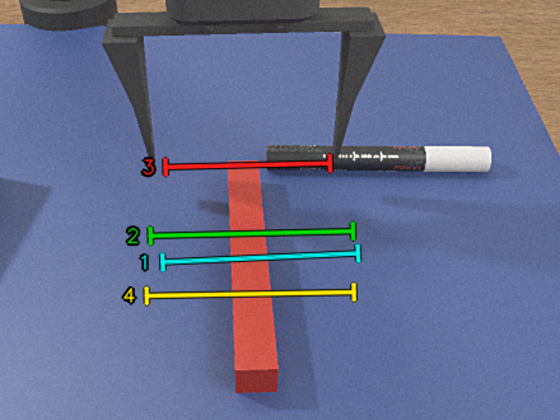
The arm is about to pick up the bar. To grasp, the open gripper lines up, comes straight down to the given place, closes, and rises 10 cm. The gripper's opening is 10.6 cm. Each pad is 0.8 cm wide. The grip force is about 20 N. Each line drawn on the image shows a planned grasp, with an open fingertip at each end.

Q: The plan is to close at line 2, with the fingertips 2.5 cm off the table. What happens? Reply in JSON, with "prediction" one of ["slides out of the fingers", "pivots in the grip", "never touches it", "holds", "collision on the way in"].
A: {"prediction": "never touches it"}
